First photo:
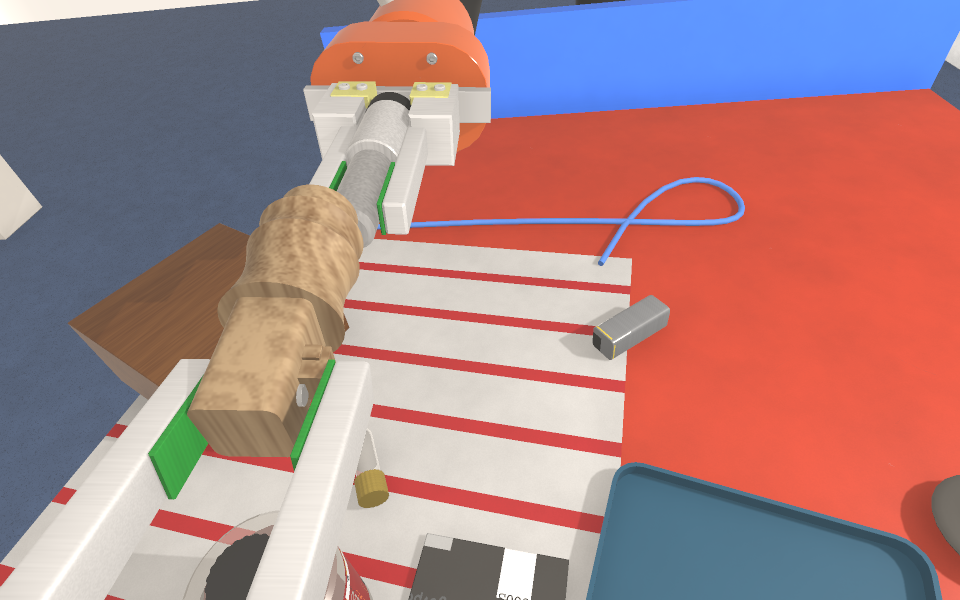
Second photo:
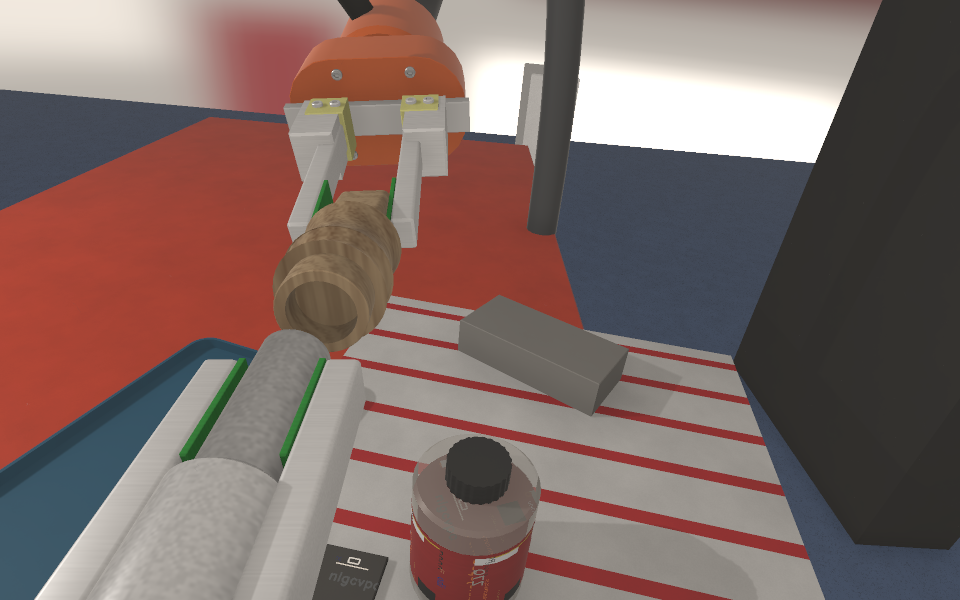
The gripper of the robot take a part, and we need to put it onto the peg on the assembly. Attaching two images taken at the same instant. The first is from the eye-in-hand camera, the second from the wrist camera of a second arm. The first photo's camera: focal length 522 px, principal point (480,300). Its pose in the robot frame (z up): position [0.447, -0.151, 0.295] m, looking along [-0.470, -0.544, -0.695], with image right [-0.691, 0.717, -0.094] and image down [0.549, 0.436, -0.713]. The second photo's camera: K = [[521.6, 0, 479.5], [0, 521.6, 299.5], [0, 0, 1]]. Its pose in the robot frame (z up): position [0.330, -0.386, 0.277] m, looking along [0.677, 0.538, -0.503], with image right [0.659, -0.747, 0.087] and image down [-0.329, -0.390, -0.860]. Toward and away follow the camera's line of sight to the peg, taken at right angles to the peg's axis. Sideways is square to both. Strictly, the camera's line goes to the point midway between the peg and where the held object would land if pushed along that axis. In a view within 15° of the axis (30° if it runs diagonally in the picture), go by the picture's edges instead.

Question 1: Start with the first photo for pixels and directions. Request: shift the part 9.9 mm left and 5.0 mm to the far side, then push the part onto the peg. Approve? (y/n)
No. That move goes the wrong way. Tilt the part's back end 4 degrees left and 3 degrees to the near side, pivoting on its leading end. Move the part 9.9 mm right and 5.0 mm to the far side. Then slide it straight on.
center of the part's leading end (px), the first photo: (319,215)
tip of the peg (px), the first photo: (347,232)
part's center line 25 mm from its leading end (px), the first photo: (300,271)
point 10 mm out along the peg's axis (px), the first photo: (340,250)
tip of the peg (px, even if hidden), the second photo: (298,352)
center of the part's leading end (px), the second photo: (321,313)
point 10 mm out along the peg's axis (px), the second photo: (309,329)
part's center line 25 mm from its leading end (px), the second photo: (341,272)
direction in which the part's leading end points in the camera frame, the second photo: [0.04, 0.46, -0.89]
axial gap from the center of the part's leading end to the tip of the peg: 4.1 mm
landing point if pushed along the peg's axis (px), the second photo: (317,322)
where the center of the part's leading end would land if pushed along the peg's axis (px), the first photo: (323,208)
